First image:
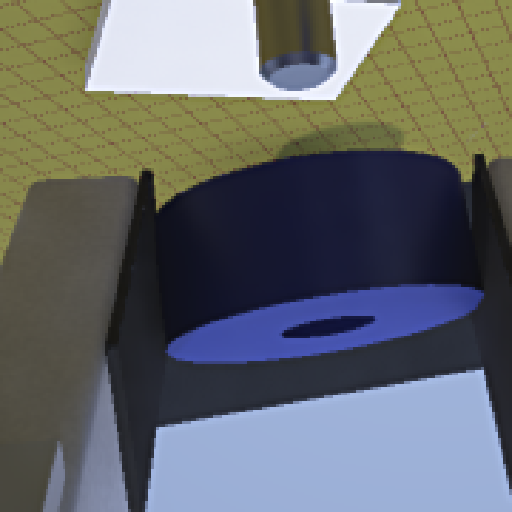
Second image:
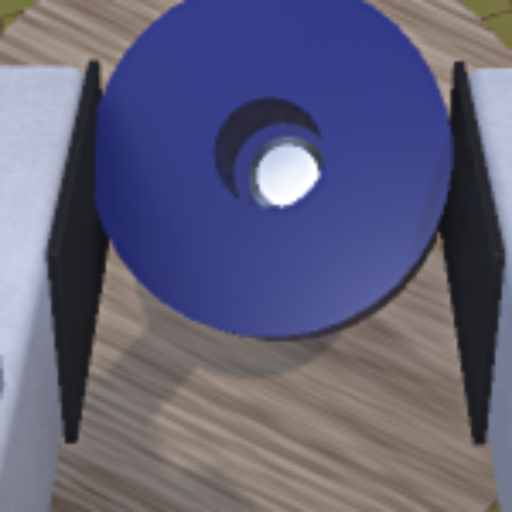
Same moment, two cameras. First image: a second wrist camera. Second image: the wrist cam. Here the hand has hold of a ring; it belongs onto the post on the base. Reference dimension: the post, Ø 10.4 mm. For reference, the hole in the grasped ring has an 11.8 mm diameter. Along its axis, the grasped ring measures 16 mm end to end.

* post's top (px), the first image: (299, 77)
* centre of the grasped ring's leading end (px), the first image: (309, 201)
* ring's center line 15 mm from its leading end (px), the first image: (327, 318)
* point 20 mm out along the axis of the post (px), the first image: (313, 220)
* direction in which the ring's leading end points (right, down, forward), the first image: [-0.18, -0.93, 0.33]
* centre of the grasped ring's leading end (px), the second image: (283, 173)
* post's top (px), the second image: (287, 175)
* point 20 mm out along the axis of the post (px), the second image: (280, 163)
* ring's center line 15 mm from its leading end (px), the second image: (269, 153)
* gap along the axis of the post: 18 mm
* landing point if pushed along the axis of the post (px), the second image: (290, 182)
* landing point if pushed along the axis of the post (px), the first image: (297, 75)
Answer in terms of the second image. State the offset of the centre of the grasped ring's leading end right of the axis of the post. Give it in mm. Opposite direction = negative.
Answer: 0
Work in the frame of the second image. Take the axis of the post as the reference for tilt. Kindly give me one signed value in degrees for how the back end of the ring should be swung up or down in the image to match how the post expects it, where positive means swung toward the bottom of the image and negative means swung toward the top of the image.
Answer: +4°
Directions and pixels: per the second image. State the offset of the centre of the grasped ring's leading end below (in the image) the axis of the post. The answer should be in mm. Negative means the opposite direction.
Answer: 1
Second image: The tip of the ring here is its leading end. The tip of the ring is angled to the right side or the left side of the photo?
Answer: It is angled to the right side.
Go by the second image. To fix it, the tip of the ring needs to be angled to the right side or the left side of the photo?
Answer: It needs to be angled to the left side.
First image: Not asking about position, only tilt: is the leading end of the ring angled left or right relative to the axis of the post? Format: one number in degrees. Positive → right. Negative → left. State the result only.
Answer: -3
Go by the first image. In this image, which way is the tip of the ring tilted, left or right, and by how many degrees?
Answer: Left, 3 degrees
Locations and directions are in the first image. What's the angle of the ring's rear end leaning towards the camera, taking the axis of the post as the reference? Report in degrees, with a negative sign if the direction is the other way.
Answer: -4
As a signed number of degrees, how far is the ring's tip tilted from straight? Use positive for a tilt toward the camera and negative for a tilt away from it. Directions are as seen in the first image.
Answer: +4°
